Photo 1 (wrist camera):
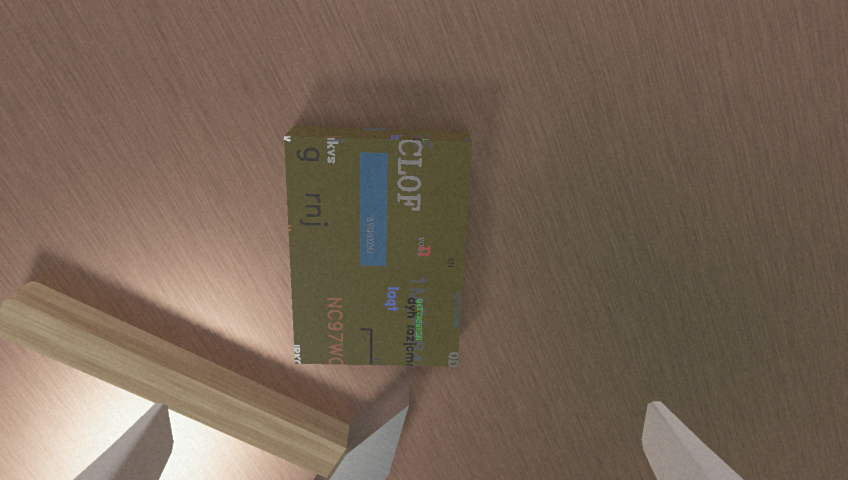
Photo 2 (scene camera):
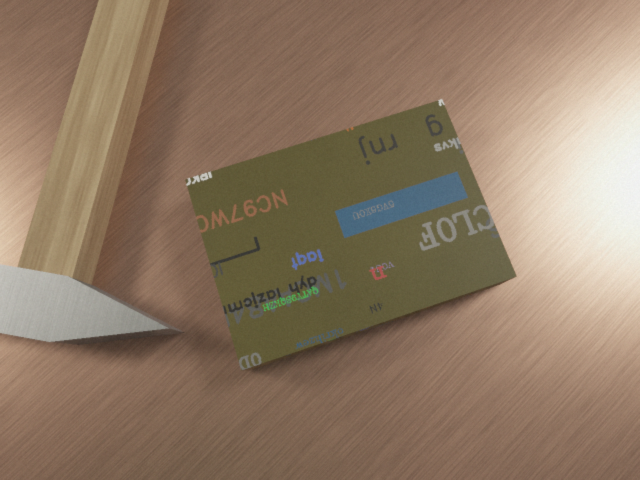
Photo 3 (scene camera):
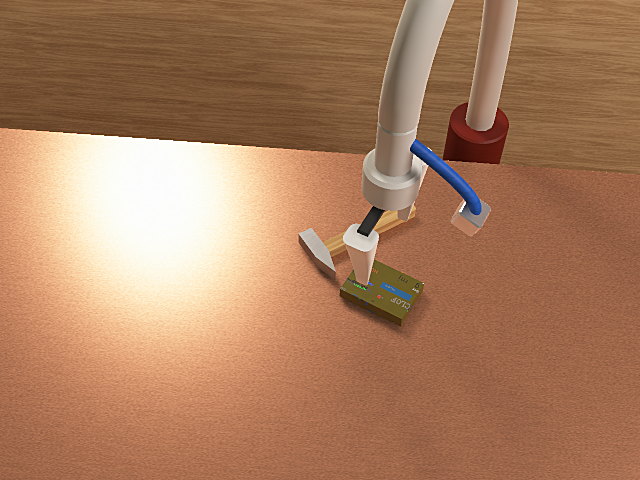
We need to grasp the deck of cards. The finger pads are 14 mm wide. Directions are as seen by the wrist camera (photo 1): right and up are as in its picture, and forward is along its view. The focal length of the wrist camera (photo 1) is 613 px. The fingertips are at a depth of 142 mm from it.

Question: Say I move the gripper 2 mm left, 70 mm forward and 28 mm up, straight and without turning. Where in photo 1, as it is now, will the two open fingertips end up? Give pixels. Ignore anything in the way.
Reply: (250, 282) and (567, 283)

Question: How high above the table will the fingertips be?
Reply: 37 mm

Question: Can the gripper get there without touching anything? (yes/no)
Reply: yes
